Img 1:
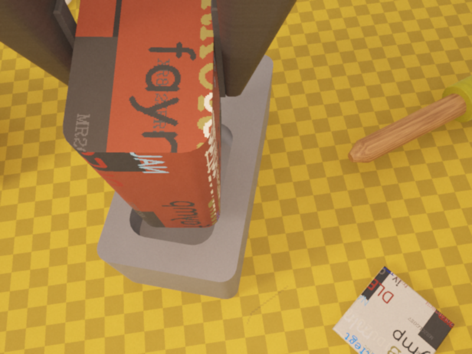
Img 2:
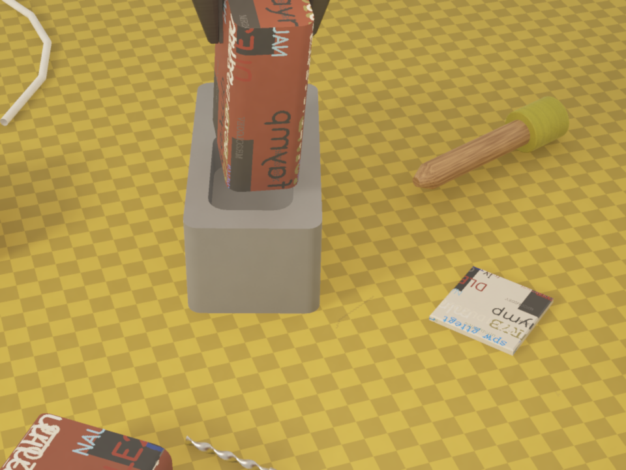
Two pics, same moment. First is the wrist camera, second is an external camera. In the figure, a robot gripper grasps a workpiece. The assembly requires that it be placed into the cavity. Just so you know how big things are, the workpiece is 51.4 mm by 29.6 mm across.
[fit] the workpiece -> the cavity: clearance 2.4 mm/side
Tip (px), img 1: [183, 163]
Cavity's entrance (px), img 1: [183, 176]
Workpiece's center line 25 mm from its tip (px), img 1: [175, 139]
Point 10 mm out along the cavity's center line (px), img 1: [179, 165]
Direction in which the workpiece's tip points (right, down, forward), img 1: [-0.02, 0.30, 0.95]
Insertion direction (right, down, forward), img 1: [0.02, 0.42, 0.91]
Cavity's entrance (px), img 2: [251, 169]
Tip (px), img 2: [254, 148]
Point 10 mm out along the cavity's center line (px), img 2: [251, 149]
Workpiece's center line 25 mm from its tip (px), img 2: [257, 101]
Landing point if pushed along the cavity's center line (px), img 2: [254, 167]
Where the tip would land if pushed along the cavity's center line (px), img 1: [186, 173]
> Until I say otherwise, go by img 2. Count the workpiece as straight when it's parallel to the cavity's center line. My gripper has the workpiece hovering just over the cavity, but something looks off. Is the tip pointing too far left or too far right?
Too far left.
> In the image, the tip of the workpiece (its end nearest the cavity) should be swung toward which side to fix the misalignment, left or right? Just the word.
right
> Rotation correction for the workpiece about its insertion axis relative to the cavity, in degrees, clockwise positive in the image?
+10
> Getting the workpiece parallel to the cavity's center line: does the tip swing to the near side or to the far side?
Near side
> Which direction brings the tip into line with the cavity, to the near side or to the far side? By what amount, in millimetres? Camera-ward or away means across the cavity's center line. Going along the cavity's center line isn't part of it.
1.3 mm to the near side
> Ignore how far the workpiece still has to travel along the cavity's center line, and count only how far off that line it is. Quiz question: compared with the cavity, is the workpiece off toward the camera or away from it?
Away from it
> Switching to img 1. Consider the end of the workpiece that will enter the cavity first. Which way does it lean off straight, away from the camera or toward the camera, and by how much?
Away from the camera, 7°
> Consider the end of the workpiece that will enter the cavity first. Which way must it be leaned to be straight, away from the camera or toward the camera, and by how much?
Toward the camera, 7°
